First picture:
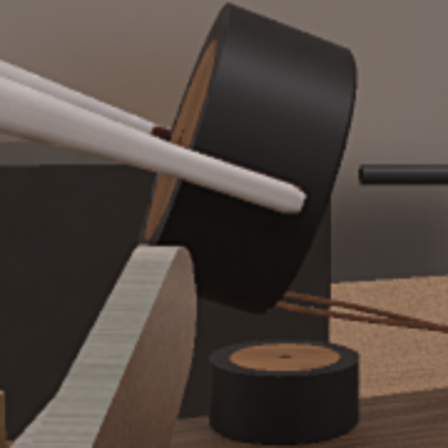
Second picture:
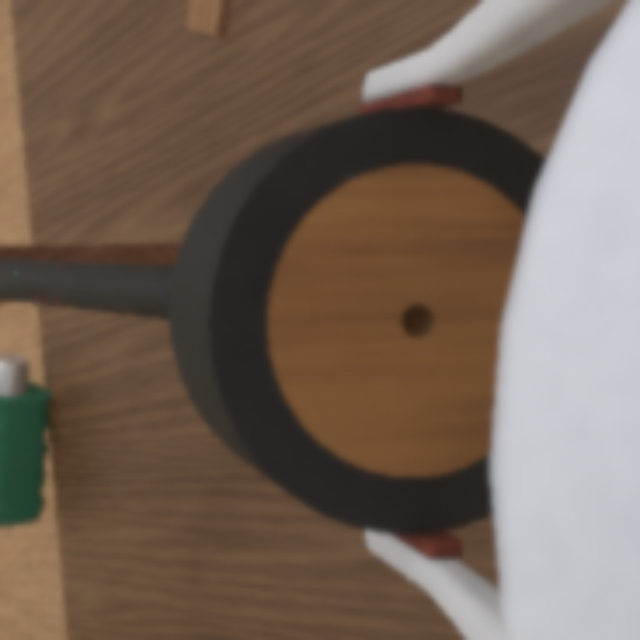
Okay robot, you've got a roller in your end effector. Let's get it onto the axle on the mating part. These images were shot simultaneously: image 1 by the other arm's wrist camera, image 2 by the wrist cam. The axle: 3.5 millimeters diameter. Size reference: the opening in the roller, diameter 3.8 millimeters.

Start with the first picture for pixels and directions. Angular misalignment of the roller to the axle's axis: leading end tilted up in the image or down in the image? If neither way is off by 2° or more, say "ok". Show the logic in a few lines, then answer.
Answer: Leading end at (303, 182)
20 mm back along its center line: (187, 142)
If it were straight, that would be at (180, 182)
The difference has a component of 39.9 px up in the image
At about 6.2 px/mm, that's 39.9 / 6.2 = 6.4 mm
Its tail end leans asin(6.4 / 20) = 19° that way, so its leading end points down in the image
Final answer: down
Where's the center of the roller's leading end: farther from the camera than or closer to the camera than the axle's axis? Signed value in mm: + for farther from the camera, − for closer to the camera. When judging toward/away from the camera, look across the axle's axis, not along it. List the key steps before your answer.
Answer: The first picture: leading end at (303, 182), axle at (360, 175)
The second picture: leading end at (346, 308), axle at (292, 302)
Let g be the gap along the axis, d the offset away from the first picture's camera, and s the offset downward in the first picture
s ≈ 1.1 mm
In the first picture it looks 9.6 mm out along the axis: 0.97 g + 0.22 d = 9.6
In the second picture it looks 0.3 mm across the axis (down is positive): 0.98 d - 0.19 s = 0.3
Solving: g = 9.8 mm, d = 0.5 mm
Final answer: 0.5
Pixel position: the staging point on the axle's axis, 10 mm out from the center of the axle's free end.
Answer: (302, 175)
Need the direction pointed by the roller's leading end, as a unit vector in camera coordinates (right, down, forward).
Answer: [0.90, 0.30, 0.33]
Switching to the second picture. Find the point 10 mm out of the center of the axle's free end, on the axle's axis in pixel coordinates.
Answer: (340, 306)
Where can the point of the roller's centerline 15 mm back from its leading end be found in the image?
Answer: (394, 317)
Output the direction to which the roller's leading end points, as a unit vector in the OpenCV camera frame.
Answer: [-0.18, -0.01, 0.98]
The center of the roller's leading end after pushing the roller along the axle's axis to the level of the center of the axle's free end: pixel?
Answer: (299, 305)
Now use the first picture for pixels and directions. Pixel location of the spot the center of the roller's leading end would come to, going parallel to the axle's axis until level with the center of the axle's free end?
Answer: (360, 181)
